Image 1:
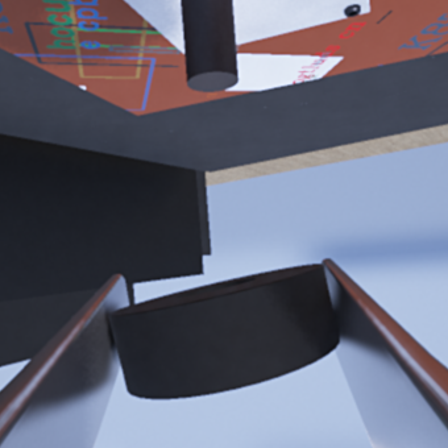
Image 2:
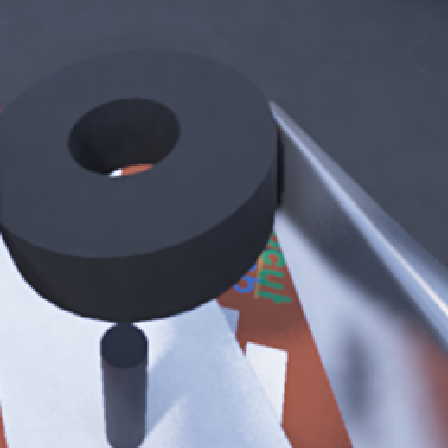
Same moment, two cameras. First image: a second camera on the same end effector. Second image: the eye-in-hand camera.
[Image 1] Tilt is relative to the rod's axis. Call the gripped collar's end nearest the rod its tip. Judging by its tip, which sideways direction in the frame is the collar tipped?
Left

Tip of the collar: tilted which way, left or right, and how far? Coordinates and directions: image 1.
9° to the left

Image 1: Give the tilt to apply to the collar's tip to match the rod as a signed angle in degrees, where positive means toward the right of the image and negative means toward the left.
+9°

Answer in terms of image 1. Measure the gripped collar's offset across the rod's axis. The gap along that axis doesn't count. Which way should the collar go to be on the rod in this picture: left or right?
right

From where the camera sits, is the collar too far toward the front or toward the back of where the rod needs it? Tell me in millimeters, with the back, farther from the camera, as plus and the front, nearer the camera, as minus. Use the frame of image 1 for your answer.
+3 mm

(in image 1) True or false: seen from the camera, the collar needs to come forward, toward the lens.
True

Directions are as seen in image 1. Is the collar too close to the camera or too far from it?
Too far
